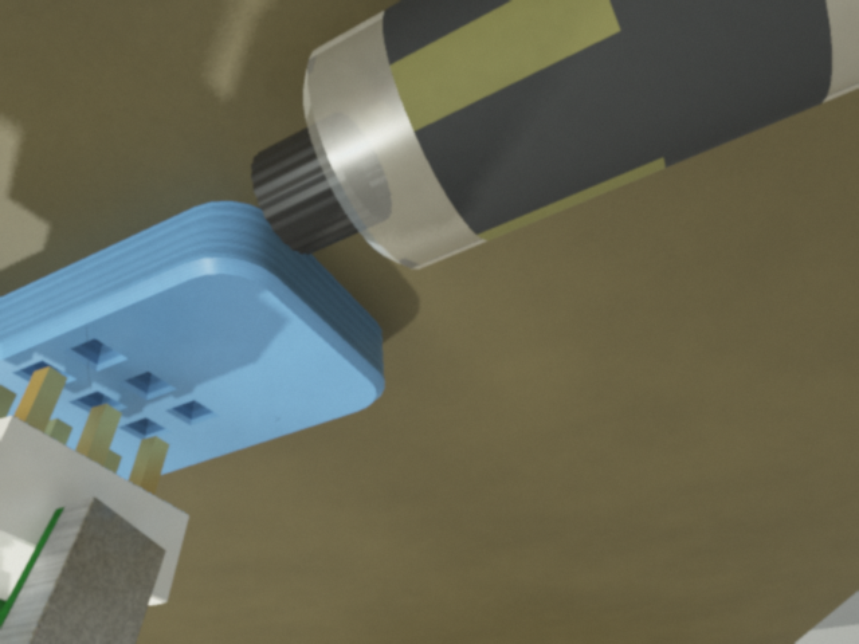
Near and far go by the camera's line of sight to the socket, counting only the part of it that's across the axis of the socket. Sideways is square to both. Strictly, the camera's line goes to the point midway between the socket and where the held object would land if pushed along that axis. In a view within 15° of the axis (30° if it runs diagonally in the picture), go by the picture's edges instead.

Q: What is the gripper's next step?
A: Tilt the grasped item's back end 7° to the right, pivoting on its leading end. Move the grasped item 5.8 mm to the right. Then push it straight in.
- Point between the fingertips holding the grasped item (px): [36, 549]
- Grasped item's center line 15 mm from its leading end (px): [50, 496]
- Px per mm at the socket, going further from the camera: 2.7
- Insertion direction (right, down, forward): [-0.08, -0.80, 0.60]
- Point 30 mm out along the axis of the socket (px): [88, 556]
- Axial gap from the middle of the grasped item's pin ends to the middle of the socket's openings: 5.8 mm
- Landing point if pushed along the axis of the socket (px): [89, 389]
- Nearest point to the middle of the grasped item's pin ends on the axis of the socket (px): [116, 423]
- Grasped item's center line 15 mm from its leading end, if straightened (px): [62, 497]
